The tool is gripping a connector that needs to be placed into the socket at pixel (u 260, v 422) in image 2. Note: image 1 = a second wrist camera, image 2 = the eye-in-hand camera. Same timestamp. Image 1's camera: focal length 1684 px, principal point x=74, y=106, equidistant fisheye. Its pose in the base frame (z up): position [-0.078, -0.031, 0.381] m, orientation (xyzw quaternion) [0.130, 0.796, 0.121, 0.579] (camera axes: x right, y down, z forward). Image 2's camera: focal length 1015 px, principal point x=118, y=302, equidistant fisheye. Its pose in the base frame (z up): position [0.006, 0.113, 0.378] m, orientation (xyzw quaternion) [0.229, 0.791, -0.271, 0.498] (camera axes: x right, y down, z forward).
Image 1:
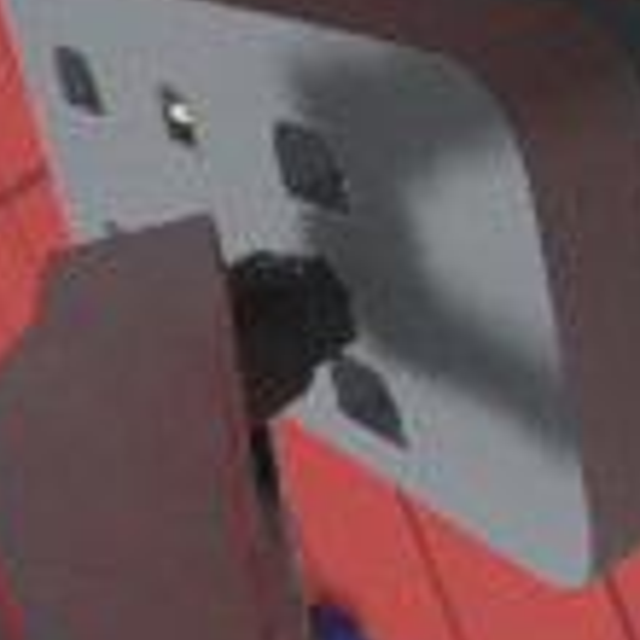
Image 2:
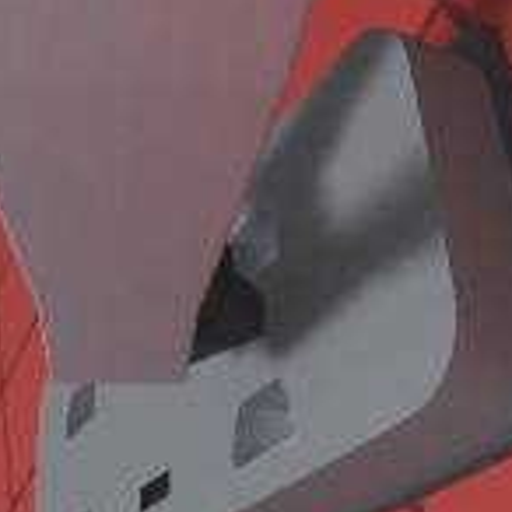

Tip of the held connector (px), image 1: x=298, y=292
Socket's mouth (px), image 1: x=364, y=395
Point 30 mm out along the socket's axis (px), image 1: x=157, y=494
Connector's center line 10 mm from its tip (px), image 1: x=245, y=326
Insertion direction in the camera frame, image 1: [0.89, -0.34, 0.30]
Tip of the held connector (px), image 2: x=225, y=322
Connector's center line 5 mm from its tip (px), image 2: x=205, y=311
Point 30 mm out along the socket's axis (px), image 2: x=83, y=390
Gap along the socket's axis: 5 mm
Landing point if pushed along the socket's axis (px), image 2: x=252, y=328
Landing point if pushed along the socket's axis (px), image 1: x=334, y=276
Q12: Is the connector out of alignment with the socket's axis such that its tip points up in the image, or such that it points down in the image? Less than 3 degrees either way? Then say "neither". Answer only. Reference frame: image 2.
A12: Down
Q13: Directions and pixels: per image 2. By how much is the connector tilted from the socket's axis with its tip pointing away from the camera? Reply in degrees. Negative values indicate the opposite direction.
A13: 17
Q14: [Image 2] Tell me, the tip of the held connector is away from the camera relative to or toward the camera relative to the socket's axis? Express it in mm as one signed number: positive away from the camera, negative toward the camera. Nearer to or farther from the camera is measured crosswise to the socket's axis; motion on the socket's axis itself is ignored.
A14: 9
